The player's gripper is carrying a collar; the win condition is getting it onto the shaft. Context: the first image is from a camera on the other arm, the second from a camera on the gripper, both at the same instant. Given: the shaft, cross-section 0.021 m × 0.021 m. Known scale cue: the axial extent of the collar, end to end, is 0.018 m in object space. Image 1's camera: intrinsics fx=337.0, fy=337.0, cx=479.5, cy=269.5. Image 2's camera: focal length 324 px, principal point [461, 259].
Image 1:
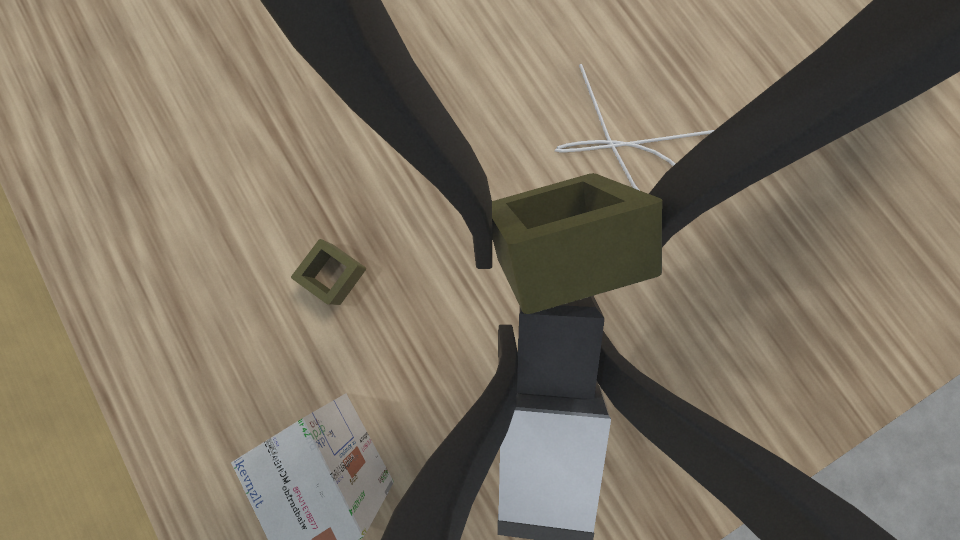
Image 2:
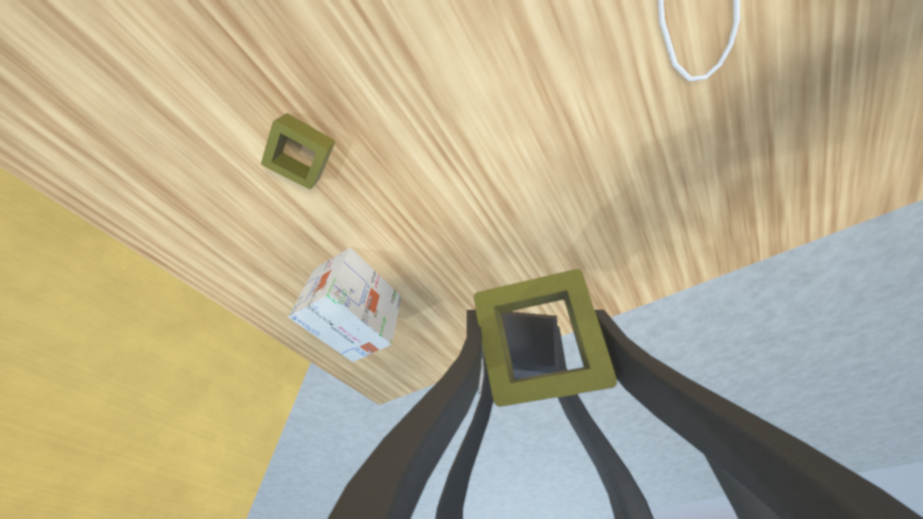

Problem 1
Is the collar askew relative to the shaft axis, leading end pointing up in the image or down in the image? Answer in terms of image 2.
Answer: up
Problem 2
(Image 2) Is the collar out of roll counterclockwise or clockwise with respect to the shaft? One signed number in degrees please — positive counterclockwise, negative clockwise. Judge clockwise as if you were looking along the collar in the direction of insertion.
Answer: 15
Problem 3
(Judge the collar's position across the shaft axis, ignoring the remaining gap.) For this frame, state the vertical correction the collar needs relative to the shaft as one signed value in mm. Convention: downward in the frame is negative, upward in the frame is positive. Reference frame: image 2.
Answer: +2 mm
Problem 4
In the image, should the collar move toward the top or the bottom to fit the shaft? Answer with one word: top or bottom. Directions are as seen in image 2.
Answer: top
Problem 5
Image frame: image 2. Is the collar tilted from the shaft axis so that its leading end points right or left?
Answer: right
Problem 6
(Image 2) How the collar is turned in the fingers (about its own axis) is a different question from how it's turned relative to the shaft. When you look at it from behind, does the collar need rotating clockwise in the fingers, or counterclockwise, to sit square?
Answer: clockwise
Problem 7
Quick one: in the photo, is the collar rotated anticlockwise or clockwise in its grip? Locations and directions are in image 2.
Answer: It's rotated anticlockwise in its grip.
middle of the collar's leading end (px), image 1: [567, 265]
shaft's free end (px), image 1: [558, 292]
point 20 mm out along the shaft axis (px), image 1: [563, 221]
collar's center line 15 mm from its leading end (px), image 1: [560, 212]
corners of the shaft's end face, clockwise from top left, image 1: [527, 280], [584, 283], [595, 307], [527, 303]
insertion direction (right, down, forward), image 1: [0.00, 0.95, 0.32]
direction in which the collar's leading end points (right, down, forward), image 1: [0.24, 0.86, 0.45]
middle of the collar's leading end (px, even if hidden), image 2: [539, 339]
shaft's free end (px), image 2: [530, 339]
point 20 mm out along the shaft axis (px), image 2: [542, 325]
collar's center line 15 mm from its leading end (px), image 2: [539, 336]
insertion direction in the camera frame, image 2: [0.01, 0.44, 0.90]
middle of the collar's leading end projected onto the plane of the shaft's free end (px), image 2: [534, 344]
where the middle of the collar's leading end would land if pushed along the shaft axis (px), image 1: [564, 294]
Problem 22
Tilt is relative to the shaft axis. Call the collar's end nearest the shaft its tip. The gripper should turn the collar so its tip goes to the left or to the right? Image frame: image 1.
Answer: So the tip goes to the left.
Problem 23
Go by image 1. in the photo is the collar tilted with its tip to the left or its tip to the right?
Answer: right
